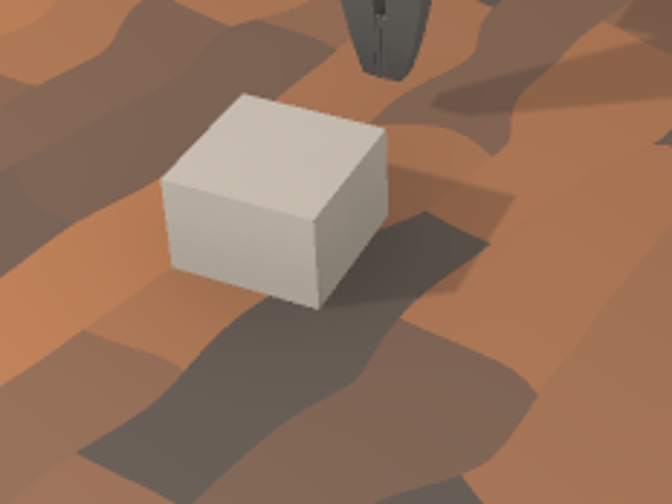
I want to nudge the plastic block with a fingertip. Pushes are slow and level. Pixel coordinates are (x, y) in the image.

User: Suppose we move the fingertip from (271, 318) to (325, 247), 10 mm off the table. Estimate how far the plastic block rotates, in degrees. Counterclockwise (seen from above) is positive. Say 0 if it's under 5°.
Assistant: 13
